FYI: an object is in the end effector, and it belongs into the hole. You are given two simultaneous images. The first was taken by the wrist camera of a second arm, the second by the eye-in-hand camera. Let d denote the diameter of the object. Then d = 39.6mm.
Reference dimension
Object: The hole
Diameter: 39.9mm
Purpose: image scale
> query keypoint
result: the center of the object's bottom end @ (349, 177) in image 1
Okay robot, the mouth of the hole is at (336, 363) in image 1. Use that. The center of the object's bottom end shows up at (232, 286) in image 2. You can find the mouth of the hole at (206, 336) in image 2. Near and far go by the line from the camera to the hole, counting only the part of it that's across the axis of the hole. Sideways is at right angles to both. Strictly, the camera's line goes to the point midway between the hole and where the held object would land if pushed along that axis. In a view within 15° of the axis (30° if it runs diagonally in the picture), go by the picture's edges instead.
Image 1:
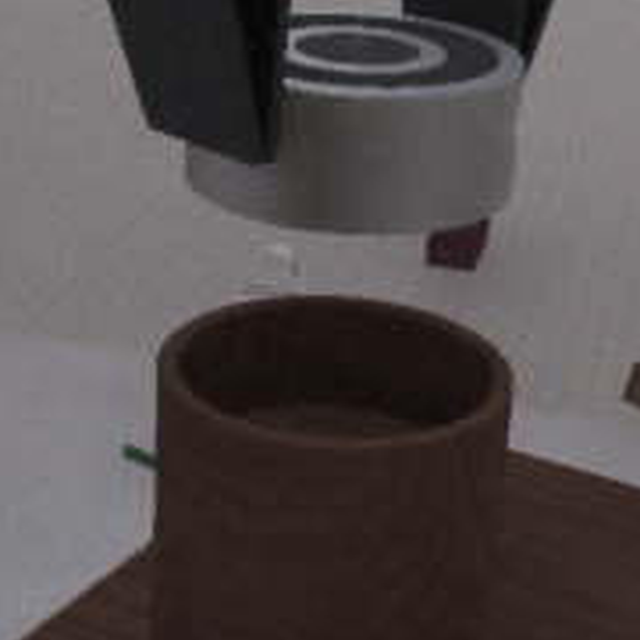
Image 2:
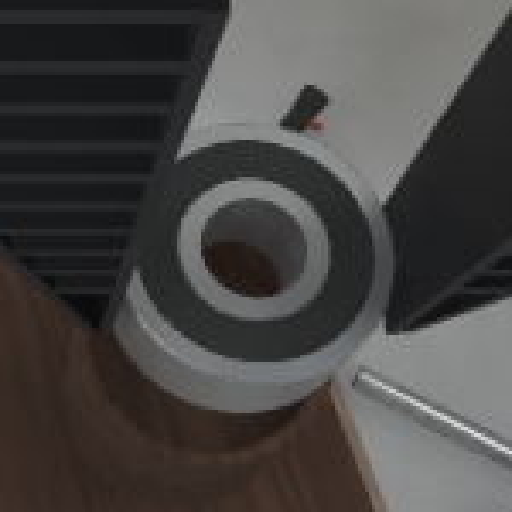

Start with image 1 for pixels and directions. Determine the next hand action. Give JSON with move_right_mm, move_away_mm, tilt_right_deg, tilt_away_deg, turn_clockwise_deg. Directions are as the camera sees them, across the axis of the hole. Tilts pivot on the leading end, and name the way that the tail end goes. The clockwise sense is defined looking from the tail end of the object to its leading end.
{"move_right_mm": -0.1, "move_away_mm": 0.1, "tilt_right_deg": 0, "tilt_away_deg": 0, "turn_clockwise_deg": 0}
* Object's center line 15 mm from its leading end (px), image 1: (356, 56)
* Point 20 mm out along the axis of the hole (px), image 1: (346, 214)
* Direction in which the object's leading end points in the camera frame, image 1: [-0.07, 0.92, 0.39]
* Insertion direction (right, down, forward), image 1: [-0.07, 0.92, 0.40]
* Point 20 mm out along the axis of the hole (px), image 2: (227, 297)
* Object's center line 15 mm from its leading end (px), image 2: (252, 249)
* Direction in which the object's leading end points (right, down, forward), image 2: [0.00, 0.35, 0.94]
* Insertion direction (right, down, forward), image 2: [0.00, 0.36, 0.93]
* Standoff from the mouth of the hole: 25 mm
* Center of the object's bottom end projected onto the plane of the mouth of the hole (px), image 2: (206, 335)
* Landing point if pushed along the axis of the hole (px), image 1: (337, 363)
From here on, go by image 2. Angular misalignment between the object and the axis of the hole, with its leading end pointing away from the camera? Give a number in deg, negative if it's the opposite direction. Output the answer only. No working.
0
